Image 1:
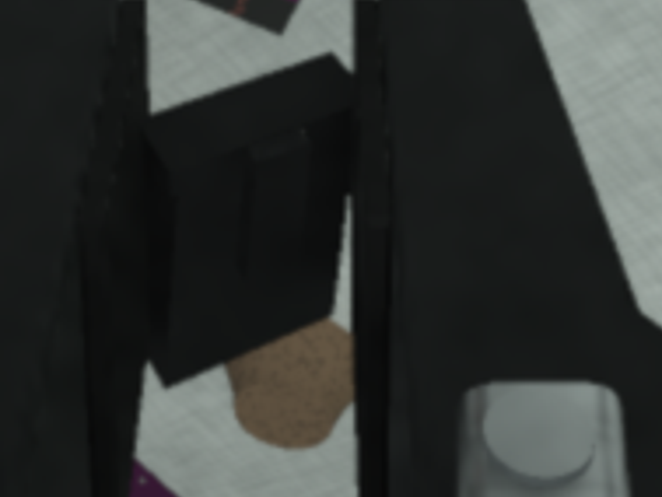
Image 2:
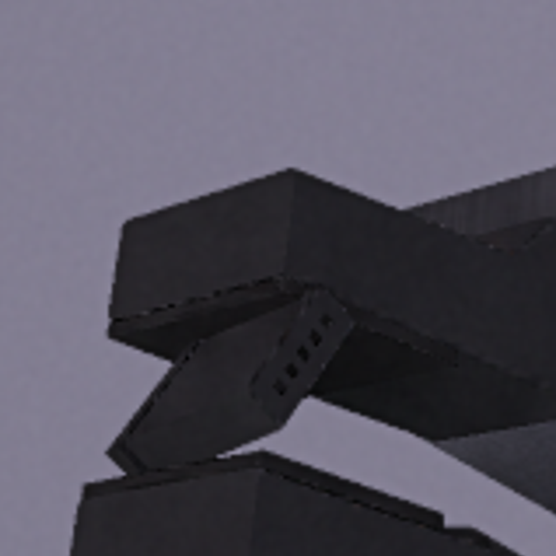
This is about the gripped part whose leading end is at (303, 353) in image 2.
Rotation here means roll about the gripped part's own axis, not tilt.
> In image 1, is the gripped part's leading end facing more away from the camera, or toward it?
away
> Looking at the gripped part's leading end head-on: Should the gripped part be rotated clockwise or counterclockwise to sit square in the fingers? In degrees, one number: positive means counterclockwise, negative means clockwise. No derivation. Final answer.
+31
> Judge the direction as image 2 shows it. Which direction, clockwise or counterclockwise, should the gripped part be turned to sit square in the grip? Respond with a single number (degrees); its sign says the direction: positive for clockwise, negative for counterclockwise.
-31
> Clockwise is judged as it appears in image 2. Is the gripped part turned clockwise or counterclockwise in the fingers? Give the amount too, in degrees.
31° clockwise
